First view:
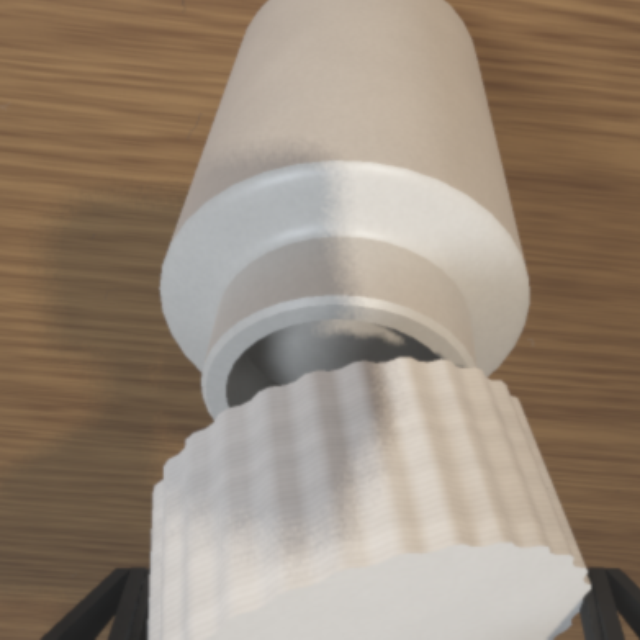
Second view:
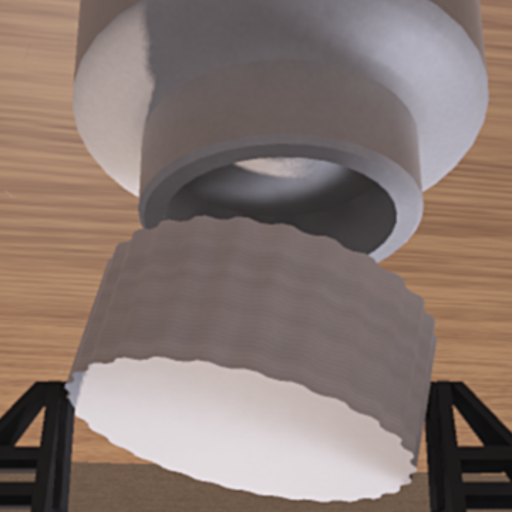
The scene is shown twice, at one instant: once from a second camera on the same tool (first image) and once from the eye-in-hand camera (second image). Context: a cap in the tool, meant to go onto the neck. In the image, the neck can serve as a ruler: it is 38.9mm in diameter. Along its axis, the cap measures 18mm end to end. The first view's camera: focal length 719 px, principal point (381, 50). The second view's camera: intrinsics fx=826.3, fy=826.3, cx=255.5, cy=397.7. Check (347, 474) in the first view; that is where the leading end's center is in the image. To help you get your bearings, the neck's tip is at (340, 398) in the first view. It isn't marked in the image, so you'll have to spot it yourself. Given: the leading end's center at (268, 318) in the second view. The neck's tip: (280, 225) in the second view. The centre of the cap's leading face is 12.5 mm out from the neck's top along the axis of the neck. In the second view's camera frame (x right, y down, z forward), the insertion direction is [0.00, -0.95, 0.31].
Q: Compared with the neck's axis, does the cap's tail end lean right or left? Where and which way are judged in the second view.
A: Left
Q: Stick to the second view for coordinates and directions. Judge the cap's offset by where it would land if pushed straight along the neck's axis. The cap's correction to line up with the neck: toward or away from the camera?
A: Toward
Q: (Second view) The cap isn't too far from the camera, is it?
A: Yes, it is.
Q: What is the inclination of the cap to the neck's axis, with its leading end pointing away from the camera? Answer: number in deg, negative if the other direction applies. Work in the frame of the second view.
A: +4.8
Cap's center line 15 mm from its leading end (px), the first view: (373, 620)
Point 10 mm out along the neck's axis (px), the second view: (280, 291)
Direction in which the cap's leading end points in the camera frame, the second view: [0.22, -0.90, 0.37]
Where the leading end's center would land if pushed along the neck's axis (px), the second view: (268, 236)
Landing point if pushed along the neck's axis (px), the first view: (351, 383)
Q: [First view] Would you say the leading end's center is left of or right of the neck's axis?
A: Right
